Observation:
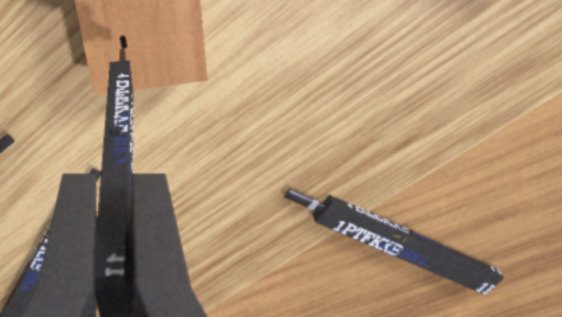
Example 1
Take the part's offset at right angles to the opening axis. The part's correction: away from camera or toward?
Away from the camera.
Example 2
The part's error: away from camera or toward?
Toward the camera.
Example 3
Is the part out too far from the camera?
No
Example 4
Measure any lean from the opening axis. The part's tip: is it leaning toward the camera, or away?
away
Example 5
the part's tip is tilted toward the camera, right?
no
